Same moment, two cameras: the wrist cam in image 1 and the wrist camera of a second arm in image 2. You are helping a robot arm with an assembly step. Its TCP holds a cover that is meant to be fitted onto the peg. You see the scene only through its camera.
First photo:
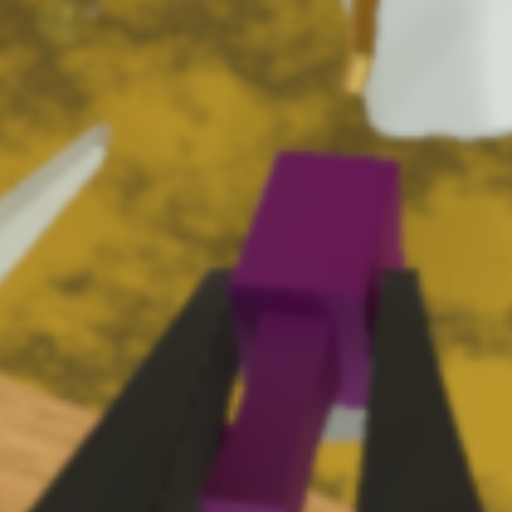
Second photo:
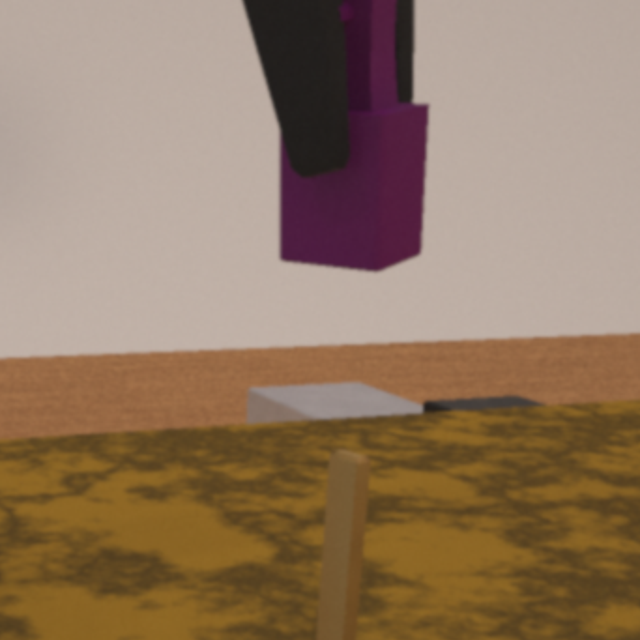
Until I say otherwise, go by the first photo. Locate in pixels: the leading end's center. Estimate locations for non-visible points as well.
[342, 211]
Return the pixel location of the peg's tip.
[357, 77]
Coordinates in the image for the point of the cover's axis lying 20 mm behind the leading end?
[304, 341]
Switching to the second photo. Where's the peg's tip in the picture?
[350, 453]
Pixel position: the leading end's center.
[350, 257]
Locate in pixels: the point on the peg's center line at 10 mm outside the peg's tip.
[355, 390]
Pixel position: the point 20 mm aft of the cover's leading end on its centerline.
[354, 115]
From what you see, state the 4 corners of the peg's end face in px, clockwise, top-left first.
[330, 450], [343, 448], [370, 456], [357, 458]
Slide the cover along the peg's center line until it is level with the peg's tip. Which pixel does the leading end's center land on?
[336, 450]
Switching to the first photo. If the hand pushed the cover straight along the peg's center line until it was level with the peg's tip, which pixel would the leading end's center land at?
[356, 60]
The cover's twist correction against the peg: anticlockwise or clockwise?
The twist correction is clockwise.
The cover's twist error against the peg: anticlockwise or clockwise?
The twist error is anticlockwise.
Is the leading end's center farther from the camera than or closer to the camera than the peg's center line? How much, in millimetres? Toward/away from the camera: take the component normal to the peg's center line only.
2.6 mm closer
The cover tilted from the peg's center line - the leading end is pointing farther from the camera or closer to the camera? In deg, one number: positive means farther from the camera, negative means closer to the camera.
-2
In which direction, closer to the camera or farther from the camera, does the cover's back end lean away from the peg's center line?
farther
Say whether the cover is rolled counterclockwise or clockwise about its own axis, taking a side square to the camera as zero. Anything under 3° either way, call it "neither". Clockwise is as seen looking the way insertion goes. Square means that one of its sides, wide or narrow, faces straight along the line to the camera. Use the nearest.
counterclockwise
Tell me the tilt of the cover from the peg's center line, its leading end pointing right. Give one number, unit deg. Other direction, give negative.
7
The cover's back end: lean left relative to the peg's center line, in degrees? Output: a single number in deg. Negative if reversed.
7
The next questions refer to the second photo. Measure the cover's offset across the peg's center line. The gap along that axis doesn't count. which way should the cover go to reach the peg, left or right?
right
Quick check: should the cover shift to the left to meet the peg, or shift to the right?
It should shift to the right.
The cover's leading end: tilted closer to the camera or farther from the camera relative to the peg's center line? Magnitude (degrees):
7° farther
